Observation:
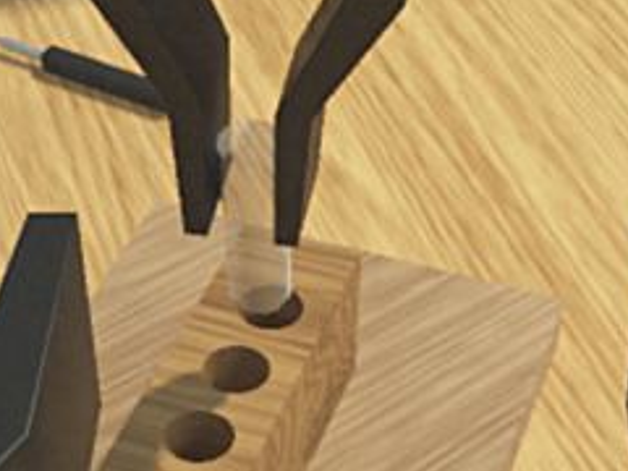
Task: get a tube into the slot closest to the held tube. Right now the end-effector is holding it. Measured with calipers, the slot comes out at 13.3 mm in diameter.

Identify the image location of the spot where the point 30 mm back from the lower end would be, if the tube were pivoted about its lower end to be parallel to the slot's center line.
(260, 164)
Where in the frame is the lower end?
(260, 291)
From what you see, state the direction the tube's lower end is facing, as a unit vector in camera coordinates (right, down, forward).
[0.00, 0.61, 0.79]
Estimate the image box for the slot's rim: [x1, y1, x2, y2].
[201, 345, 270, 393]
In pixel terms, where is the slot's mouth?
(236, 369)
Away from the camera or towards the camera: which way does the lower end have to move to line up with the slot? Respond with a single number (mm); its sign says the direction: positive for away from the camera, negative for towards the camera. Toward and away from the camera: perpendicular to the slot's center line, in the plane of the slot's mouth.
-0.4
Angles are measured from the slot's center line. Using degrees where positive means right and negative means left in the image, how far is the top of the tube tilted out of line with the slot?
-2°
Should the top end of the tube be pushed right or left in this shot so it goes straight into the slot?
Right.
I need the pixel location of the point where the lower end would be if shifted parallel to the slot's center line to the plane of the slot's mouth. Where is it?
(261, 367)
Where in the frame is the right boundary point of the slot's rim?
(270, 368)
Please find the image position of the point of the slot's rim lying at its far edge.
(236, 345)
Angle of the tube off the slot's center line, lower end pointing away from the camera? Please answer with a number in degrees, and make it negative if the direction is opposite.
9
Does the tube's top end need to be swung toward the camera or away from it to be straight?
The top end needs to be swung away from the camera.
